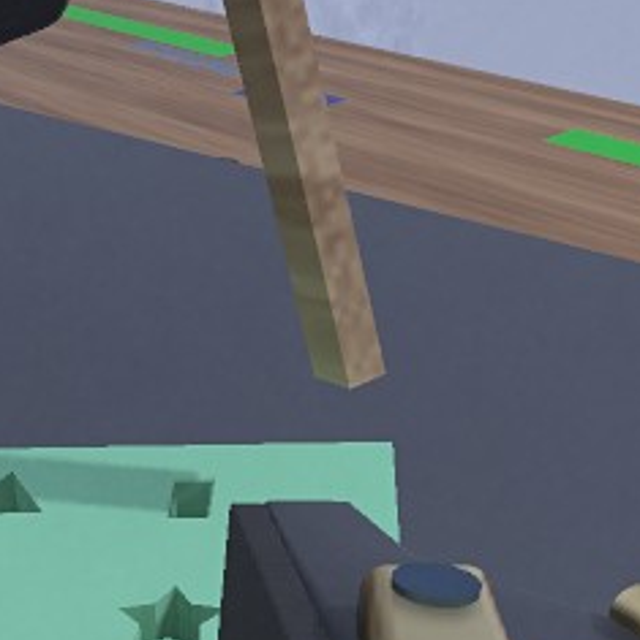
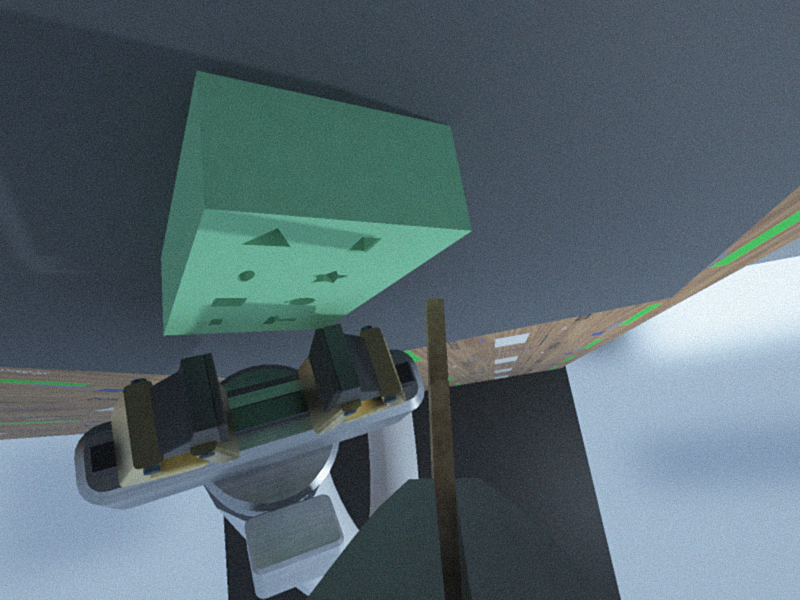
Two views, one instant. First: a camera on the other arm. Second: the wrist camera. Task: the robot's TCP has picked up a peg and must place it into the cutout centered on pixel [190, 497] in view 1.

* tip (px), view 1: (349, 375)
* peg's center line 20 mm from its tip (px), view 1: (301, 169)
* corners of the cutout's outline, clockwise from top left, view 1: (174, 478), (212, 478), (206, 516), (167, 516)
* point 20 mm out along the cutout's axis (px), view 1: (180, 321)
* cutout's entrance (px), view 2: (364, 245)
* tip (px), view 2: (434, 306)
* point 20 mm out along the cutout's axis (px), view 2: (376, 333)
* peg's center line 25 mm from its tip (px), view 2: (439, 413)
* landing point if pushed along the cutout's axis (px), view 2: (424, 249)
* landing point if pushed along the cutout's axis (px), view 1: (345, 498)
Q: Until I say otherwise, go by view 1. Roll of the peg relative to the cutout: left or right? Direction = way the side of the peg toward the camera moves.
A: right
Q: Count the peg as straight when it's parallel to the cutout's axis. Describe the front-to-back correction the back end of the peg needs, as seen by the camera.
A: Leaning toward the camera
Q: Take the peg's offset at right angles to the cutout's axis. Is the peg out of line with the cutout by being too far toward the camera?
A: Yes
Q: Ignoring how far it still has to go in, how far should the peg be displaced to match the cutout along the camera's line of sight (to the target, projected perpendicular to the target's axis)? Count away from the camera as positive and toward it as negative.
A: +1.4 mm
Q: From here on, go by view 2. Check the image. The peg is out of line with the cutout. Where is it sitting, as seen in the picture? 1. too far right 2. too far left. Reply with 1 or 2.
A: 1
